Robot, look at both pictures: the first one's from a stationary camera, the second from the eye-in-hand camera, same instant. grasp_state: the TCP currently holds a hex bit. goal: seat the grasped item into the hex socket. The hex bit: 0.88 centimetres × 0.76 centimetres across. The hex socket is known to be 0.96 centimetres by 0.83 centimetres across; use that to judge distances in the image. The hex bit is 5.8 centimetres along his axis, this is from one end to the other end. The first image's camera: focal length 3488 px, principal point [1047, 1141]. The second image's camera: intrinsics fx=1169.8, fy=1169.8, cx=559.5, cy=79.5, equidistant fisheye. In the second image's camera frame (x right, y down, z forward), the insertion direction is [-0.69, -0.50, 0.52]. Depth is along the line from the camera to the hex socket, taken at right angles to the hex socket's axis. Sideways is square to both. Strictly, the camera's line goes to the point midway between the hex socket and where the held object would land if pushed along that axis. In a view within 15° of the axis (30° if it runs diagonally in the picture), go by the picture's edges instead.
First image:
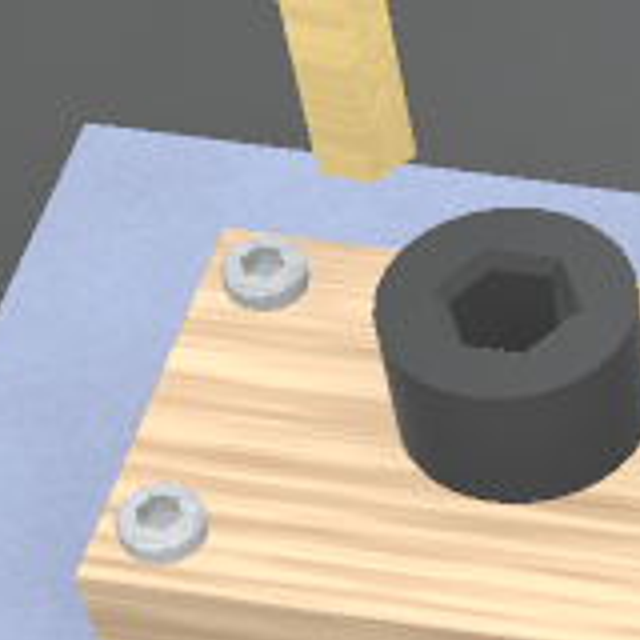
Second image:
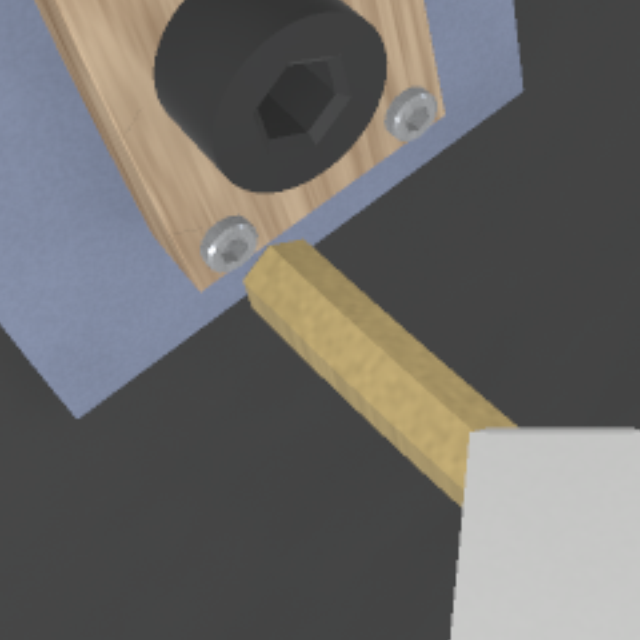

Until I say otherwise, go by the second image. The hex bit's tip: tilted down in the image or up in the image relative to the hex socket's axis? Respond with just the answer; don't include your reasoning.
down
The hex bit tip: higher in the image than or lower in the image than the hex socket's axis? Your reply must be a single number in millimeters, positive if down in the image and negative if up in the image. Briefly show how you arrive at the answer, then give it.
Tip at [274, 270], hex socket at [303, 105]
Gap along the axis ≈ 3.9 mm
Pushed straight in, it lands at [253, 247]
Its miss has a component of 135.8 px down in the image
Scale that way ≈ 10.05 px/mm
Offset = 135.8 / 10.05 = 13.5 mm
=> 13.5
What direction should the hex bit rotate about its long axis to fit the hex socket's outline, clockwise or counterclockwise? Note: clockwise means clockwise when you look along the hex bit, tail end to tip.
counterclockwise
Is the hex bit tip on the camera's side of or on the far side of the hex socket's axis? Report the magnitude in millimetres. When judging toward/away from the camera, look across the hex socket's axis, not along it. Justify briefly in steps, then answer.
The second image: tip at [274, 270], hex socket at [303, 105]
The first image: tip at [363, 148], hex socket at [506, 301]
Let g be the gap along the axis, d the offset away from the second image's camera, and s the offset downward in the second image
s ≈ 13.5 mm
In the second image it looks 8.9 mm out along the axis: 0.77 g + 0.64 d - 0.05 s = 8.9
In the first image it looks -8.7 mm across the axis (right is positive): -0.99 d + 0.11 s = -8.7
Solving: g = 3.9 mm, d = 10.3 mm
=> far side, 10.3 mm
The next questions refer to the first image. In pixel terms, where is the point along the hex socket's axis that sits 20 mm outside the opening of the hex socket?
[469, 96]
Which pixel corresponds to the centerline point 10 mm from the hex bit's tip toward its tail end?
[342, 50]
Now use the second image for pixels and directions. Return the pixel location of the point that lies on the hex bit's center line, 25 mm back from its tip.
[441, 425]
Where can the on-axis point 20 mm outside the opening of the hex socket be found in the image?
[435, 225]
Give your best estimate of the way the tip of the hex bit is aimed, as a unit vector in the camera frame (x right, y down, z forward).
[-0.72, -0.47, 0.51]
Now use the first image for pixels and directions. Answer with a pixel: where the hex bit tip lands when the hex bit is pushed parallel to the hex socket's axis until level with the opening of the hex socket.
[372, 186]
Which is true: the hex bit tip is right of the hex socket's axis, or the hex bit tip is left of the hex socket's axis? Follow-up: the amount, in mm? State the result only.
left, 8.4 mm
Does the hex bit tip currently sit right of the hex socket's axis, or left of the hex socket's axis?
left
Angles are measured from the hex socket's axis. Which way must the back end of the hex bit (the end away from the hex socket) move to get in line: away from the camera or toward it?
Away from the camera
